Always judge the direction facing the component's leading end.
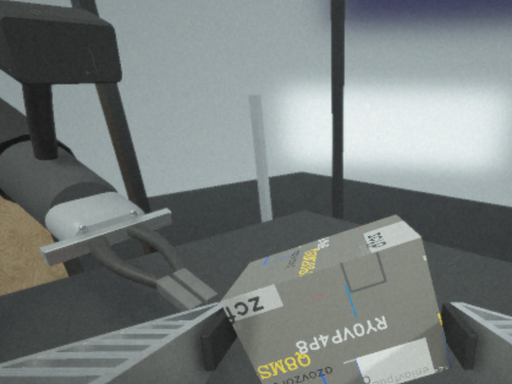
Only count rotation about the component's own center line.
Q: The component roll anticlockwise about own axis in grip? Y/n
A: no
